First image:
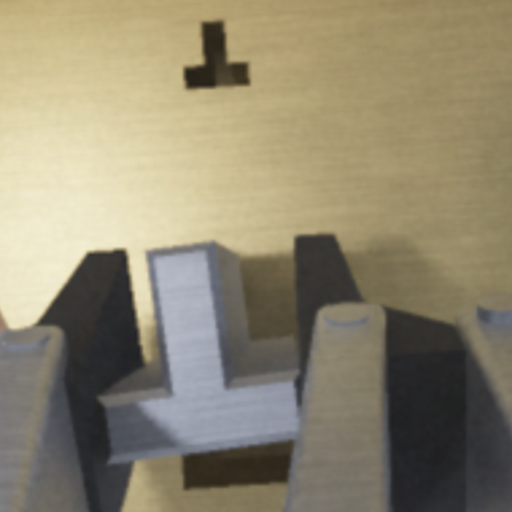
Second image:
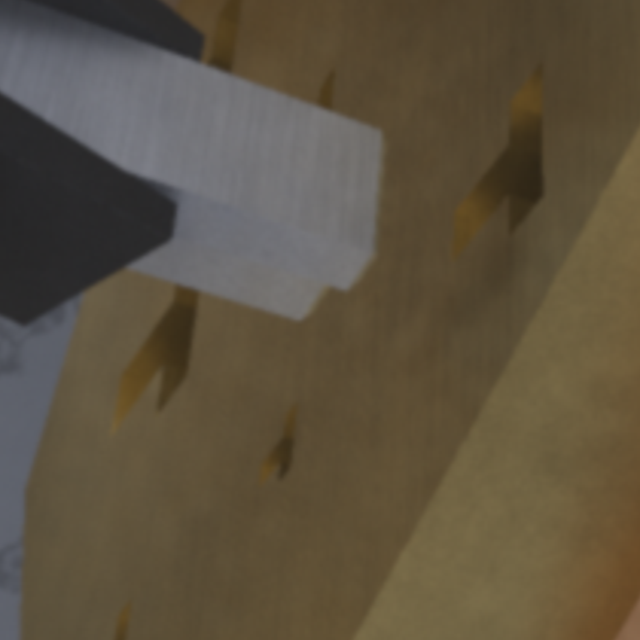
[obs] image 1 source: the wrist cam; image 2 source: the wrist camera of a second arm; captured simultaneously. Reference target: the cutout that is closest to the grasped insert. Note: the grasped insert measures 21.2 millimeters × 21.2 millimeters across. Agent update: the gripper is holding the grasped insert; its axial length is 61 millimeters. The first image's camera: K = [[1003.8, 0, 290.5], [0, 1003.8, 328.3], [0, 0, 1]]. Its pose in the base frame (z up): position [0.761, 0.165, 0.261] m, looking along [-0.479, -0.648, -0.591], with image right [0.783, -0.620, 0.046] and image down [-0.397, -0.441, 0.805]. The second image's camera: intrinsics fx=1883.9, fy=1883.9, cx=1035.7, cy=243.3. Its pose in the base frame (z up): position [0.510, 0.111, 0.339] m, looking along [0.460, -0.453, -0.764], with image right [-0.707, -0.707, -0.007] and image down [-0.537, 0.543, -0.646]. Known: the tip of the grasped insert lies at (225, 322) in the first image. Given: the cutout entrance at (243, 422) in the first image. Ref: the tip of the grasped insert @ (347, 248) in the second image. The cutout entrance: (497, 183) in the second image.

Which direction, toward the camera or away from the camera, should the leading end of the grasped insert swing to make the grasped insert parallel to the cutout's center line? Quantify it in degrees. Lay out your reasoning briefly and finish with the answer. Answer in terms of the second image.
Leading end at (347, 248)
20 mm back along its center line: (179, 193)
If it were straight, that would be at (180, 194)
The difference has a component of 1.2 px away from the camera
At about 1.9 px/mm, that's 1.2 / 1.9 = 0.6 mm
Its tail end leans asin(0.6 / 20) = 2° that way, so its leading end points toward the camera
Final answer: Away, 2°
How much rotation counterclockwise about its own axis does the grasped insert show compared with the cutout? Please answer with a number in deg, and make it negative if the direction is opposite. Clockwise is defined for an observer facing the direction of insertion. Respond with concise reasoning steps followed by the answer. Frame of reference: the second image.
Across its leading end, its midline runs from (314, 297) to (381, 198)
Matched to the cutout, that would run from (314, 293) to (381, 201)
So it's rolled about 4° counterclockwise
Final answer: 4
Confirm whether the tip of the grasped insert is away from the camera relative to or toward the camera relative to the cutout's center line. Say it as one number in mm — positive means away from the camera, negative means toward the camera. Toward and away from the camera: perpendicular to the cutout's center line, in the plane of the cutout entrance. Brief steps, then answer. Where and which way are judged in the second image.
Leading end at (347, 248), cutout at (497, 183)
Gap along the axis ≈ 10.4 mm
Pushed straight in, it lands at (427, 274)
Its miss has a component of 33.7 px away from the camera
Scale that way ≈ 2.76 px/mm
Offset = 33.7 / 2.76 = 12.2 mm
Final answer: 12.2
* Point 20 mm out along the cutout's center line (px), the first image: (234, 443)
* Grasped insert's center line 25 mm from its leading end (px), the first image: (215, 330)
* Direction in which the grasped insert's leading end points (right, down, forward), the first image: [-0.01, -0.05, 1.00]
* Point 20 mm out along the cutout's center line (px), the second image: (336, 125)
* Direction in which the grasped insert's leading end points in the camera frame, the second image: [0.77, 0.32, 0.55]
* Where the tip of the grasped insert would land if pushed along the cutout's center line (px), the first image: (230, 318)
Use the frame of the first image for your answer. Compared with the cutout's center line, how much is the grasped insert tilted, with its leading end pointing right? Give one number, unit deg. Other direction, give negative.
-1
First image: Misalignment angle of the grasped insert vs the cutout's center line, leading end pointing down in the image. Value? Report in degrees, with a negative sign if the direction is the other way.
1
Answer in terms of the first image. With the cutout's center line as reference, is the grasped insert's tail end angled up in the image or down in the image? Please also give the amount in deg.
Up, 1°
